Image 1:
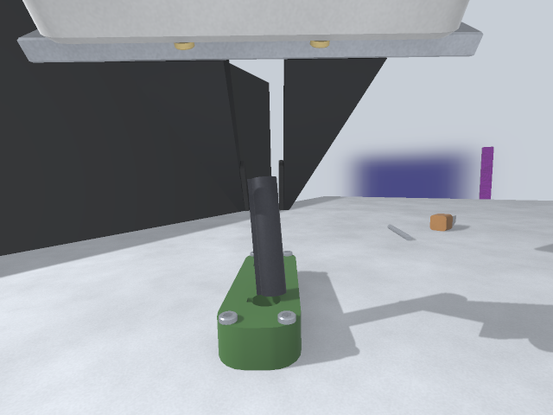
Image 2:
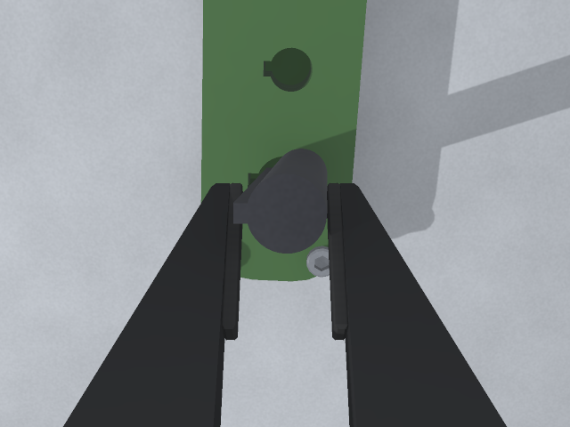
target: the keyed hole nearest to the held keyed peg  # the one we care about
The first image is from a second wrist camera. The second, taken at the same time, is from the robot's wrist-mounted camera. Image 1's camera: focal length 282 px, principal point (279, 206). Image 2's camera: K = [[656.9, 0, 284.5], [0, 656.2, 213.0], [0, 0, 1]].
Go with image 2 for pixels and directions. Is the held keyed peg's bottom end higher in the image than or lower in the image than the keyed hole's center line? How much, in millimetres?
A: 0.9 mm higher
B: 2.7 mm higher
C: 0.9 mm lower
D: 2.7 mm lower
B
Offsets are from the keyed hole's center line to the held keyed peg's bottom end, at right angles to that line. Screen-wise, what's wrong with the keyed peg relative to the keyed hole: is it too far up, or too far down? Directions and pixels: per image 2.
It's too far up on the screen.
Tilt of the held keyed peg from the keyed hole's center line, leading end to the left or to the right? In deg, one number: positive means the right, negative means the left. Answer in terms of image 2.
+4
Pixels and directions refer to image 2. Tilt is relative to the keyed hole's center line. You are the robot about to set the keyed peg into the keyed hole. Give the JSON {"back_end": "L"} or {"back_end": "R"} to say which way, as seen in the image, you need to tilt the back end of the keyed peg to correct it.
{"back_end": "R"}
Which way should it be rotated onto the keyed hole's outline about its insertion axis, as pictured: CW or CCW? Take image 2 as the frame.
CW
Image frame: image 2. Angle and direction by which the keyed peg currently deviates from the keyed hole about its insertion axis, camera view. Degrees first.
3° counterclockwise
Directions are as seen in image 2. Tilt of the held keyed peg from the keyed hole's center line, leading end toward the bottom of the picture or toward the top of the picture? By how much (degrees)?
down, 7°
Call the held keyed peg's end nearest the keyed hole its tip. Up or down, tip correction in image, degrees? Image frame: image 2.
Up 7°
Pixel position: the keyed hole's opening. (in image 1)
(266, 299)
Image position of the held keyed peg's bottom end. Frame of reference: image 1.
(273, 292)
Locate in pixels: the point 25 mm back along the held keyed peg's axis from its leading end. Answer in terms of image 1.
(269, 235)
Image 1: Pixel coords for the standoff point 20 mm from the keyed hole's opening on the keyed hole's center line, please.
(264, 254)
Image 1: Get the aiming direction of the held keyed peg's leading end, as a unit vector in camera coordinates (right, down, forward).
[0.09, 1.00, -0.02]
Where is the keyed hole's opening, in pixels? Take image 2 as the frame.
(285, 184)
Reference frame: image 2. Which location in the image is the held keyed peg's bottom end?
(301, 174)
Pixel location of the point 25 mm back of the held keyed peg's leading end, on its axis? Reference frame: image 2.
(295, 189)
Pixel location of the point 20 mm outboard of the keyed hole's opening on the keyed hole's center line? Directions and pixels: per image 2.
(285, 211)
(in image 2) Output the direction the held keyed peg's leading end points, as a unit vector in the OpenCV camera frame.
[0.06, -0.17, 0.98]
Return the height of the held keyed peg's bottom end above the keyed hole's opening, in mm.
1.9 mm
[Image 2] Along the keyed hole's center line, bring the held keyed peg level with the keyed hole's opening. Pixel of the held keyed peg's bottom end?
(300, 172)
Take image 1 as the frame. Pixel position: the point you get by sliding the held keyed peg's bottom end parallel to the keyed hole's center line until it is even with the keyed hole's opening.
(273, 296)
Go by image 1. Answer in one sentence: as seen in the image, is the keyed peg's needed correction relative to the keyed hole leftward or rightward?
Its needed correction is leftward.
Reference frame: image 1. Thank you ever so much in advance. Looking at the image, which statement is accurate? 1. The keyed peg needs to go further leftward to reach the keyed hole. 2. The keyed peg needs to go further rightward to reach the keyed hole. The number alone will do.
1
